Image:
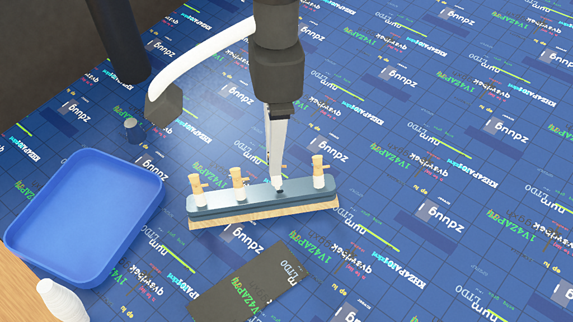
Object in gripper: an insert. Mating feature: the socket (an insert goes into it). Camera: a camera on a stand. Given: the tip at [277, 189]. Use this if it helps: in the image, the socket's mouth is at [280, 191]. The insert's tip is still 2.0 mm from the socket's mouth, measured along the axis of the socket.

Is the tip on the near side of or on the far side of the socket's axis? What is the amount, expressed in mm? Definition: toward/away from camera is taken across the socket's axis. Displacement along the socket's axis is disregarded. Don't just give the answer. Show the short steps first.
Tip at [277, 189], socket at [280, 191]
Gap along the axis ≈ 2.0 mm
Pushed straight in, it lands at [278, 190]
Its miss has a component of 0.9 px to the far side
Scale that way ≈ 0.62 px/mm
Offset = 0.9 / 0.62 = 1.5 mm
=> Far side, 1.5 mm
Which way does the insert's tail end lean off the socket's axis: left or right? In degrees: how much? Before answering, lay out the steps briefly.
Tip at [277, 189]
20 mm back along its center line: [276, 177]
If it were straight, that would be at [276, 177]
The difference has a component of 0.0 px left
At about 0.87 px/mm, that's 0.0 / 0.87 = 0.0 mm
Its tail end leans asin(0.0 / 20) = 0° that way
=> 0 degrees
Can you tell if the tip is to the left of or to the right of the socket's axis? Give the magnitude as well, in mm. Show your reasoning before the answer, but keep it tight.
Tip at [277, 189], socket at [280, 191]
Gap along the axis ≈ 2.0 mm
Pushed straight in, it lands at [278, 190]
Its miss has a component of 1.9 px left
Scale that way ≈ 0.85 px/mm
Offset = 1.9 / 0.85 = 2.2 mm
=> Left, 2.2 mm
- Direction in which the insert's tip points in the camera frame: [0.09, 0.72, 0.69]
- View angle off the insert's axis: 43 degrees
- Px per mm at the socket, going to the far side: 0.6
